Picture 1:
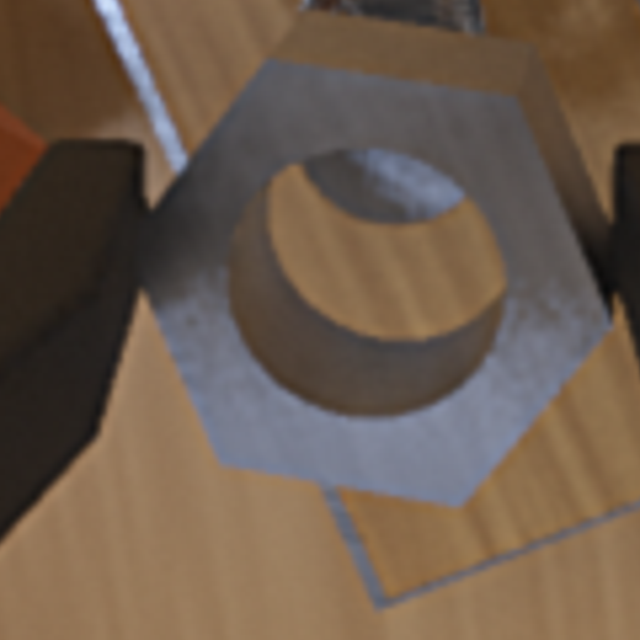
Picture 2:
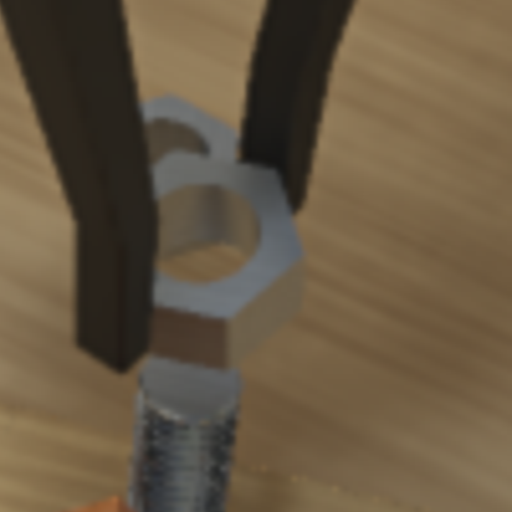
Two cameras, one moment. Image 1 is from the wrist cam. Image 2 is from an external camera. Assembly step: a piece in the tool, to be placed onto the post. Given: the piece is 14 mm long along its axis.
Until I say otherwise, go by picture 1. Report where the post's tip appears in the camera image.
(394, 128)
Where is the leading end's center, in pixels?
(396, 215)
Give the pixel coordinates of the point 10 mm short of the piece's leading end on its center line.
(373, 265)
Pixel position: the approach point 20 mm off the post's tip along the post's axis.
(395, 211)
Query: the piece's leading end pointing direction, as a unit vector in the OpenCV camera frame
[0.15, -0.17, 0.97]
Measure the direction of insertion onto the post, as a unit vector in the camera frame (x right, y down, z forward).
[0.00, -0.17, 0.98]
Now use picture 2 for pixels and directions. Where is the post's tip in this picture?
(190, 379)
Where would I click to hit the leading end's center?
(201, 289)
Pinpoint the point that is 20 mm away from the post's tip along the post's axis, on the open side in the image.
(200, 290)
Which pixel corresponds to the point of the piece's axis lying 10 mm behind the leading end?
(200, 248)
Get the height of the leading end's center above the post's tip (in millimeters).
20
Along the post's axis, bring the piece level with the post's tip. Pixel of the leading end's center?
(191, 379)
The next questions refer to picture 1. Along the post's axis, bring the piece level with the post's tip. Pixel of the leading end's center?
(394, 130)
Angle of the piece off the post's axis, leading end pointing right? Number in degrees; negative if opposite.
+8
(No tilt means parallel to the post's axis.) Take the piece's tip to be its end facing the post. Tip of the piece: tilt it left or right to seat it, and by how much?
Left by 8°
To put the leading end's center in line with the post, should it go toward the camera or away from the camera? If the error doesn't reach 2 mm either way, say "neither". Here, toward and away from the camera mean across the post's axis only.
neither
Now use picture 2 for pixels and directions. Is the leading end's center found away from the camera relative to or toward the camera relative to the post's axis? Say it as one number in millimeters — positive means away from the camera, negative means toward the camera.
0
